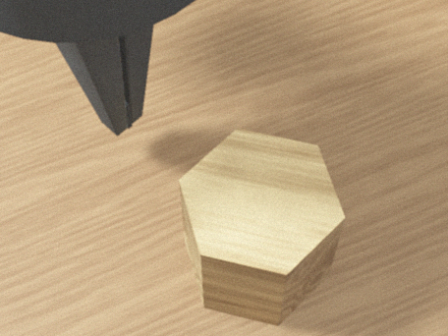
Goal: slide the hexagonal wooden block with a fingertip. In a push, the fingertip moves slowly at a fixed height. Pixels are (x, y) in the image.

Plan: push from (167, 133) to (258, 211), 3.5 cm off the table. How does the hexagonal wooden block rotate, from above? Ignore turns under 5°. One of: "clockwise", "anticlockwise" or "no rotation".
no rotation
